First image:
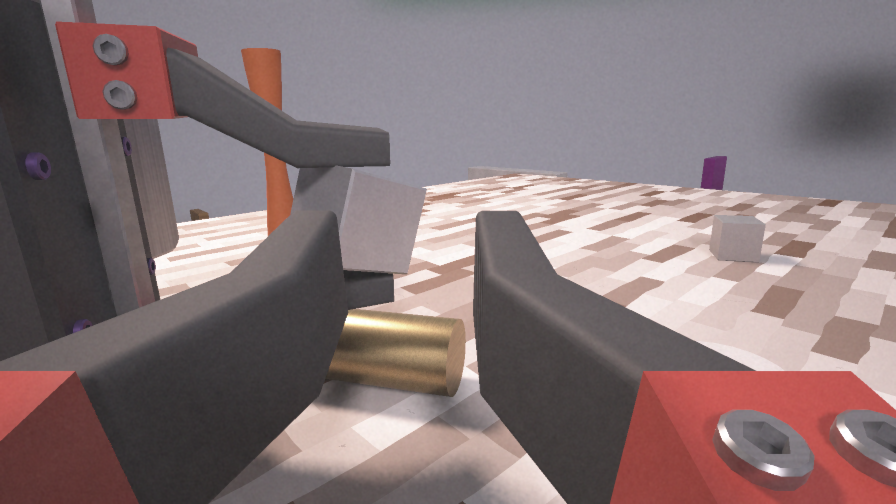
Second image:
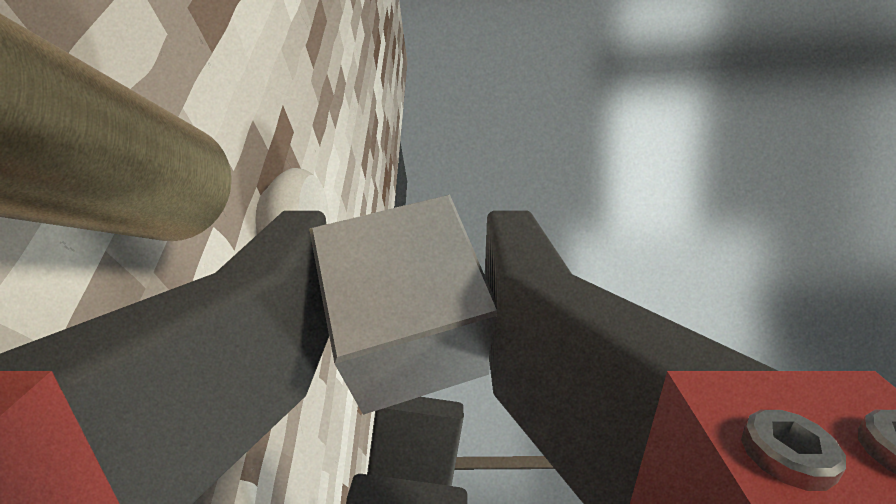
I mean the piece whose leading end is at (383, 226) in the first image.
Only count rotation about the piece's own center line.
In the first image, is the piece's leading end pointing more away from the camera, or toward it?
toward

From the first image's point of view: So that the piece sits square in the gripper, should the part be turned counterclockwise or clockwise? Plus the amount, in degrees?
17.8° counterclockwise

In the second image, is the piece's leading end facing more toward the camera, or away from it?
away

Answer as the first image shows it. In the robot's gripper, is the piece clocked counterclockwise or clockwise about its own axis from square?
clockwise

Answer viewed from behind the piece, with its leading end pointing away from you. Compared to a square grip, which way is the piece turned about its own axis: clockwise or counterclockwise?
counterclockwise

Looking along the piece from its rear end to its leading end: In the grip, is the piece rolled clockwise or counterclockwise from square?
counterclockwise
